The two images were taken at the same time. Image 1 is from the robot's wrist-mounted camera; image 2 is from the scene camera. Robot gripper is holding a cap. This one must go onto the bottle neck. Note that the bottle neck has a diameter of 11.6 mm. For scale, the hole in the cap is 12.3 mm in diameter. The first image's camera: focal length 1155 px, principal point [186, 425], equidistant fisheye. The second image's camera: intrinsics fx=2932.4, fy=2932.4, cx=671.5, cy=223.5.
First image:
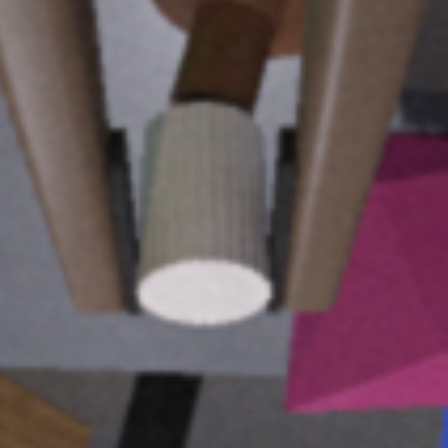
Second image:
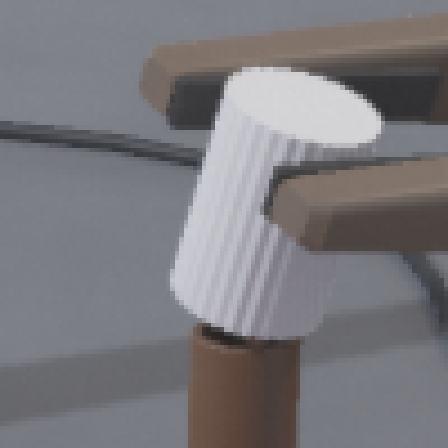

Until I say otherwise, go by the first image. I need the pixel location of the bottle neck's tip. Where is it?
[209, 115]
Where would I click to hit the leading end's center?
[202, 139]
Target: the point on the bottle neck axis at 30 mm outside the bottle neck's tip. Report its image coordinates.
[152, 321]
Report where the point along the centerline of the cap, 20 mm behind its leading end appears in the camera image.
[204, 272]
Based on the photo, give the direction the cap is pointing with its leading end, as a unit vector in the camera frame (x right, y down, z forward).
[0.00, -0.93, 0.37]
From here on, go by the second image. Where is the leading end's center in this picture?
[246, 297]
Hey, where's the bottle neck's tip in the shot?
[246, 331]
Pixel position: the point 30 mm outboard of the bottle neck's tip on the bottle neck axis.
[255, 55]
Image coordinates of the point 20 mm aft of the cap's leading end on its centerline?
[297, 131]
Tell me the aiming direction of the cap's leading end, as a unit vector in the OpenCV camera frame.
[-0.32, 0.86, 0.41]
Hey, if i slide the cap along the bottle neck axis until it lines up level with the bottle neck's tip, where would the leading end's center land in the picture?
[245, 331]
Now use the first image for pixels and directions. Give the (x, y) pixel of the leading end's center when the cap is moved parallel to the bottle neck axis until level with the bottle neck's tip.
[209, 115]
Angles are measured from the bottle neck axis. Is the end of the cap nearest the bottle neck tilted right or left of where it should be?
left
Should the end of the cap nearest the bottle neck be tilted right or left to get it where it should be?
right
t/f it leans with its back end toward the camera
true
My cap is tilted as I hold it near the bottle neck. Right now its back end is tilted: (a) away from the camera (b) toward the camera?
b
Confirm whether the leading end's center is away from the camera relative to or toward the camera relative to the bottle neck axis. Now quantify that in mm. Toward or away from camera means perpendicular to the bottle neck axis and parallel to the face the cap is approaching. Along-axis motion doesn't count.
Away, 0.1 mm
